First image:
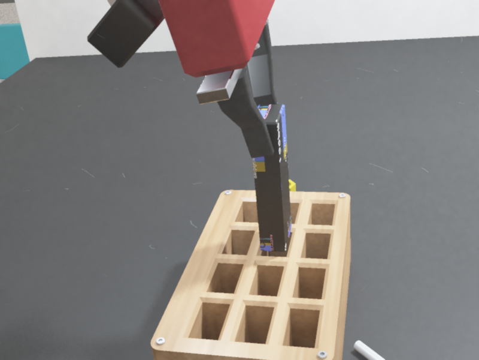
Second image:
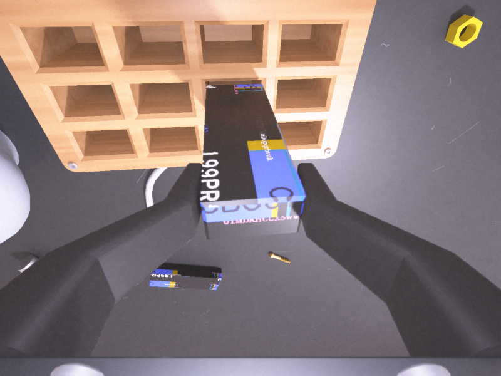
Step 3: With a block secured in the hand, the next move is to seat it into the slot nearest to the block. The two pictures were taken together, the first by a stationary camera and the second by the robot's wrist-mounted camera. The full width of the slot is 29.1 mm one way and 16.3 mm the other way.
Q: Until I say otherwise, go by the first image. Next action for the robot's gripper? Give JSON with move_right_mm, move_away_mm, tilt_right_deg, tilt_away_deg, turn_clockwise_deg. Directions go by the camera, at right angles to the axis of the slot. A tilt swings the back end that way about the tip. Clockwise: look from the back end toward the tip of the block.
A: {"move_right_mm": 0.0, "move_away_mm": -0.1, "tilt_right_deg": 0, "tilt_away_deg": 0, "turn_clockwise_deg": 0}
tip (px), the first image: (276, 239)
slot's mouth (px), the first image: (276, 241)
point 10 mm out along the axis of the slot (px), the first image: (275, 228)
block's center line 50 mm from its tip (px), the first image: (271, 168)
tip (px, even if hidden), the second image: (234, 98)
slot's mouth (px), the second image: (234, 97)
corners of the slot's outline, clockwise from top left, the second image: (205, 83), (262, 81), (261, 111), (208, 113)
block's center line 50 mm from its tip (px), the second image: (243, 151)
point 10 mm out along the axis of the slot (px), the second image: (235, 105)
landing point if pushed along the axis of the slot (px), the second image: (234, 97)
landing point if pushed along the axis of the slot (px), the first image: (276, 241)
